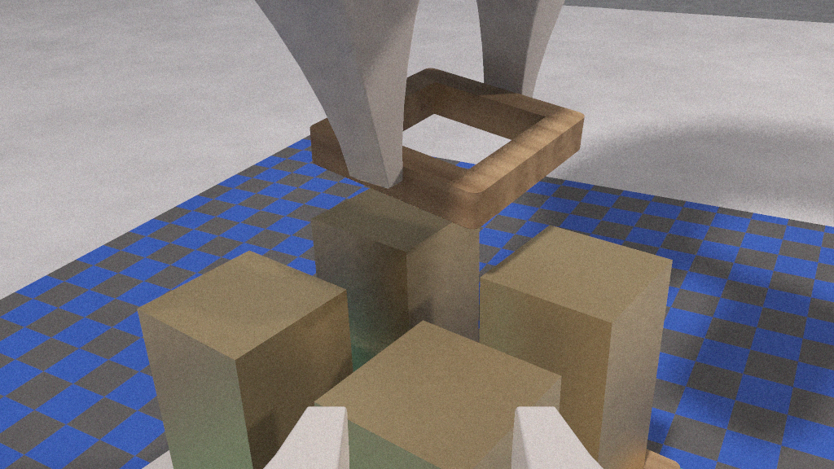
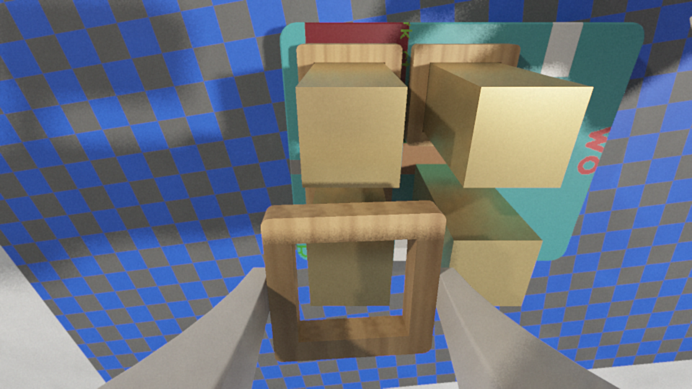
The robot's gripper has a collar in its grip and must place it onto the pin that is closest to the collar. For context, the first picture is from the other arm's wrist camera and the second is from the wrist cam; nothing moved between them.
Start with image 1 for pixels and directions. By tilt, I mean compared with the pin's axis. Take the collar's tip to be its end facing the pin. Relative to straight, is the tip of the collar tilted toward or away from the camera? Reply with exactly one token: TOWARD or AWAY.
AWAY
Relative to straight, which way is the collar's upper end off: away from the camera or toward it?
Its upper end is off toward the camera.
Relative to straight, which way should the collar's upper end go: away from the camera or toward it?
Its upper end should go away from the camera.
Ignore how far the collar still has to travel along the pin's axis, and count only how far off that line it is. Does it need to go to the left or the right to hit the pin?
left
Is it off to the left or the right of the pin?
right
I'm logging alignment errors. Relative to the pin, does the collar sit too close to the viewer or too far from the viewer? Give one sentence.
It sits too close to the viewer.
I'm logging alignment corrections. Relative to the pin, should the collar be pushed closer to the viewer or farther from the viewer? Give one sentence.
It should be pushed farther from the viewer.
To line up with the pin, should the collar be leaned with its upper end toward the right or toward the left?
Its upper end should be leaned toward the left.
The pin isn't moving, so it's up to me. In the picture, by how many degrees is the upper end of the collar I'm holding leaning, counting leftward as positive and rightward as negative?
-2°
